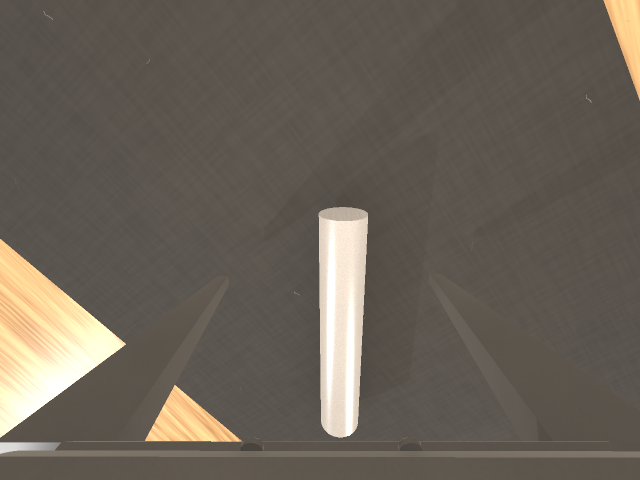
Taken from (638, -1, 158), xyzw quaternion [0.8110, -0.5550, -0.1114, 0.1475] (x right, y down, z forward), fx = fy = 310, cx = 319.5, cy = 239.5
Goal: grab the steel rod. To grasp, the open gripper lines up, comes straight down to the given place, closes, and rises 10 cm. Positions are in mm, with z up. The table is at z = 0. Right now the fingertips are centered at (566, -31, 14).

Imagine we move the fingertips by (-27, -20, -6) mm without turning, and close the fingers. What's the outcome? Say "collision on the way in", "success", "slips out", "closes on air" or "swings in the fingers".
success

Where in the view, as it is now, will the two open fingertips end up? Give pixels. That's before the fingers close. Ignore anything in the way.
(252, 324) and (433, 322)
